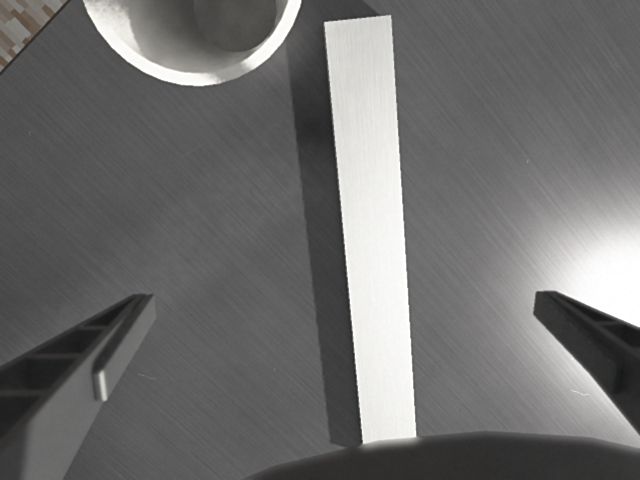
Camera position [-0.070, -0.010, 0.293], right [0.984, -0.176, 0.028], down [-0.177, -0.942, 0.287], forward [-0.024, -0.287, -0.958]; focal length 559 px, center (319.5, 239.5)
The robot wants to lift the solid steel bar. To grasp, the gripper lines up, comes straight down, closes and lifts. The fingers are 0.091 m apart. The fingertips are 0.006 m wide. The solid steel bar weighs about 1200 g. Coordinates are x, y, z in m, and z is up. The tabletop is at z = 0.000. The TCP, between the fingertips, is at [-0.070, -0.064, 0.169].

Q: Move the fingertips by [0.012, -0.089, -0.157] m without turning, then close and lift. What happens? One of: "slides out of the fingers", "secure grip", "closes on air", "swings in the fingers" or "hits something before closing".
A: swings in the fingers

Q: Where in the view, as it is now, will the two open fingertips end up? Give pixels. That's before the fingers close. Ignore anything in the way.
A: [291, 335] and [454, 333]

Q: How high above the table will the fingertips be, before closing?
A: 0.012 m

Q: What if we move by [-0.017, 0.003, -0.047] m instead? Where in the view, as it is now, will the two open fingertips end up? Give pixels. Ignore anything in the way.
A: [138, 246] and [423, 244]

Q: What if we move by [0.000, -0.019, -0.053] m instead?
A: [209, 293] and [476, 291]
